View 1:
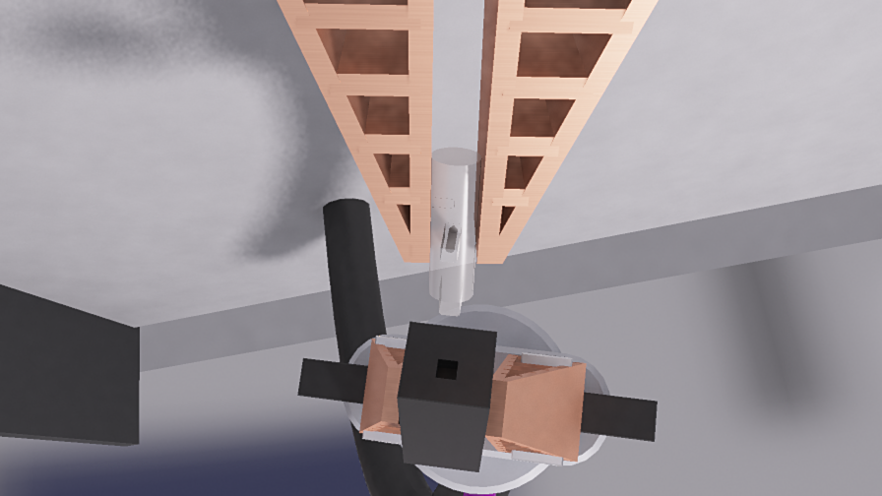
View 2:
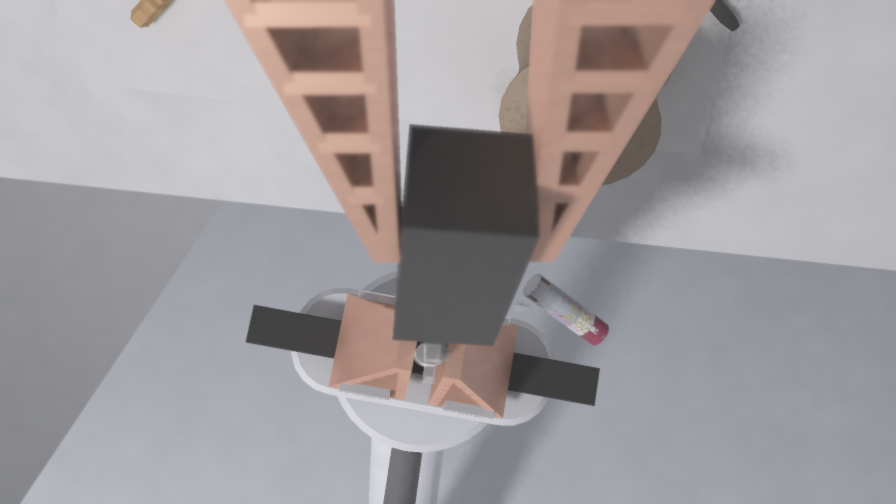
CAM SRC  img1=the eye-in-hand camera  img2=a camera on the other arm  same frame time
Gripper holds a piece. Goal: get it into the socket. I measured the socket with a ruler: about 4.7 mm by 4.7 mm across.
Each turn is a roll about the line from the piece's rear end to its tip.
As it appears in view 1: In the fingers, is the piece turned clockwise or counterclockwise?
Clockwise
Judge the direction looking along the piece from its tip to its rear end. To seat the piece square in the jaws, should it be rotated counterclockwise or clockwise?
Clockwise
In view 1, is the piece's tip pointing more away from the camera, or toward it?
Away
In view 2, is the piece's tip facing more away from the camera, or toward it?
Toward
